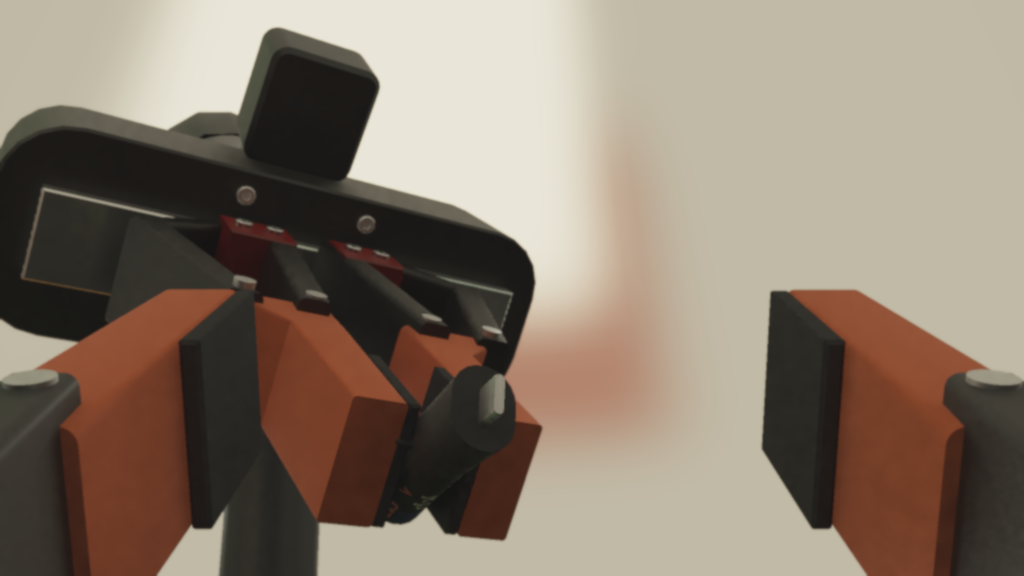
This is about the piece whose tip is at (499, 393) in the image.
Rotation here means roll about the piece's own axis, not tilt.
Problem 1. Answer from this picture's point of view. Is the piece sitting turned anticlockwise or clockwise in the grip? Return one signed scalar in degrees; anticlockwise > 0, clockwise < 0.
-8
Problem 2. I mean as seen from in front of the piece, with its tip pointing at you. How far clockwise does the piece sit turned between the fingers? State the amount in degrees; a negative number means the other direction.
8
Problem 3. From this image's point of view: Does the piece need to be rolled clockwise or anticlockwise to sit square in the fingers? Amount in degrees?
anticlockwise, 8°
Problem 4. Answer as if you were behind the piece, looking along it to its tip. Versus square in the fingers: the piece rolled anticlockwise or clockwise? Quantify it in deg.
anticlockwise, 8°
